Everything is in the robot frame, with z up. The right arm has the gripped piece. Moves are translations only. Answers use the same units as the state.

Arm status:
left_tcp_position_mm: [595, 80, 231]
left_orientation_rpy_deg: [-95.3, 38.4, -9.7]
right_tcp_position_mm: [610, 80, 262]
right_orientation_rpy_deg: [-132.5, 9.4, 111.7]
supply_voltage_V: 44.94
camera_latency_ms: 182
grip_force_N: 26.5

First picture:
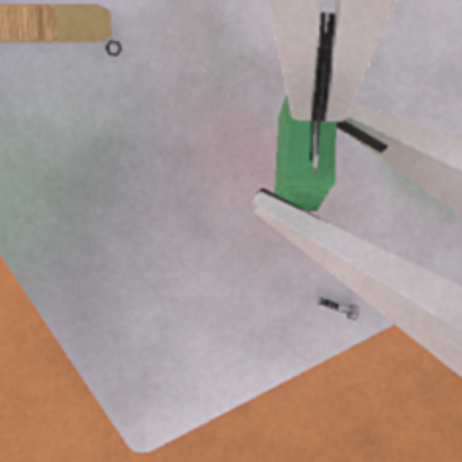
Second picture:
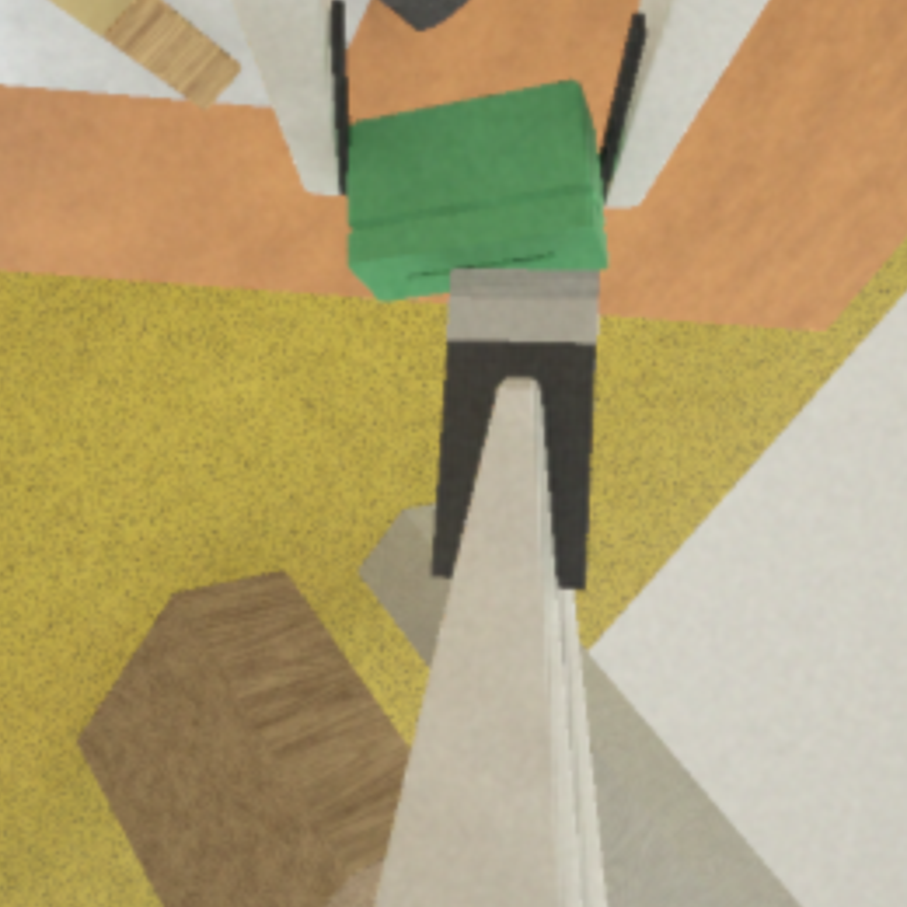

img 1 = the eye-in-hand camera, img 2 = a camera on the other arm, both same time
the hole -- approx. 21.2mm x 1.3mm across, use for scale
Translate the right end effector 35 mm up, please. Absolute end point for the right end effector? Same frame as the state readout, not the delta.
[610, 80, 297]
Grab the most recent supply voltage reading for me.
44.94 V
